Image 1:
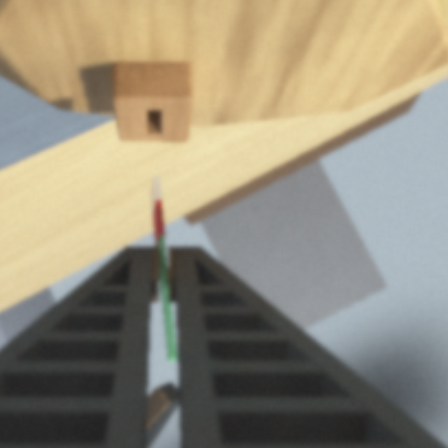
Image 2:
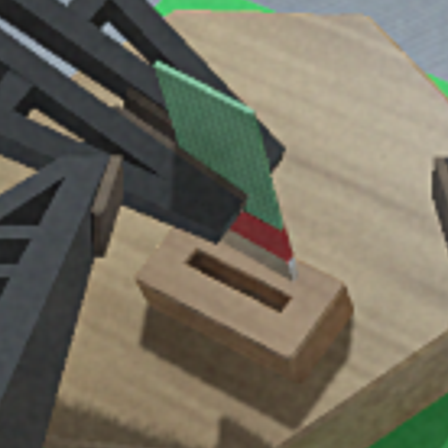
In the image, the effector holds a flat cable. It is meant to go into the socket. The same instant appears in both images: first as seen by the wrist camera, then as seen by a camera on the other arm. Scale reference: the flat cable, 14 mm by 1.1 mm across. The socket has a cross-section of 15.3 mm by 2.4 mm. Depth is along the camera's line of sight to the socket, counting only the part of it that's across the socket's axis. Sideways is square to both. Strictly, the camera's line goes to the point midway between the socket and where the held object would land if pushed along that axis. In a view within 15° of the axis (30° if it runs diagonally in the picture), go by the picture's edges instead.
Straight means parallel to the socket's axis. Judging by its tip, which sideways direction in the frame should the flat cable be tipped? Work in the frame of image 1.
Right
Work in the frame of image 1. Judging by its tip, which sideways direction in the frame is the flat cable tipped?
Left
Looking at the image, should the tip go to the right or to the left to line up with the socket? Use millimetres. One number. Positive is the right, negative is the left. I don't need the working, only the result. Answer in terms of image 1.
-0.3
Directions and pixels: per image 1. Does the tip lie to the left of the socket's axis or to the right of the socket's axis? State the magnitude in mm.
0.3 mm right
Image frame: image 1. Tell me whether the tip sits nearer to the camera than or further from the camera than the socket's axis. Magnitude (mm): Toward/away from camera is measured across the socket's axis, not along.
5.0 mm further
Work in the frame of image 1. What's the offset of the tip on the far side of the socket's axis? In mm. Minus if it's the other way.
5.0
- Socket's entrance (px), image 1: [153, 123]
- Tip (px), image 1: [154, 185]
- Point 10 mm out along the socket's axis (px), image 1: [152, 180]
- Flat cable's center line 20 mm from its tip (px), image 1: [166, 300]
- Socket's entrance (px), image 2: [237, 280]
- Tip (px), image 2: [251, 254]
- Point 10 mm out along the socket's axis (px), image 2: [217, 238]
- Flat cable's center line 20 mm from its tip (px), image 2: [221, 148]
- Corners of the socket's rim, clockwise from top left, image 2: [196, 249], [291, 297], [280, 312], [185, 263]
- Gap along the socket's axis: 9.7 mm
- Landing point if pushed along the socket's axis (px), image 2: [269, 294]
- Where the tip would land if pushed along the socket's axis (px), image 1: [155, 131]
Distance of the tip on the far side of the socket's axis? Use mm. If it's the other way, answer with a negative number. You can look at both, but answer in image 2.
-4.0
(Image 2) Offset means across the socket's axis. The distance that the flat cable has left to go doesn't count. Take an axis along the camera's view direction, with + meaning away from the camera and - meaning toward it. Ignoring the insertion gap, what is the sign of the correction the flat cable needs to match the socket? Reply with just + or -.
+
